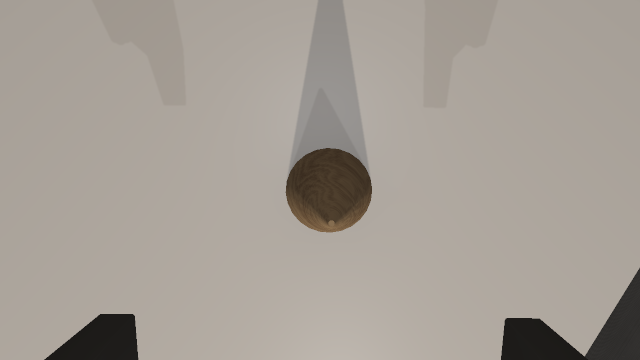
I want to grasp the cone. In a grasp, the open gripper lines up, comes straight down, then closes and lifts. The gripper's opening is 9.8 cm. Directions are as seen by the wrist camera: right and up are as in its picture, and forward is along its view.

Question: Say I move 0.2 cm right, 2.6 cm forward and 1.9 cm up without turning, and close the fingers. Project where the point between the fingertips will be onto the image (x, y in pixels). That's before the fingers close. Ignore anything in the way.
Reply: (325, 264)

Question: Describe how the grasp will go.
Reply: The fingers miss it, and close on air.
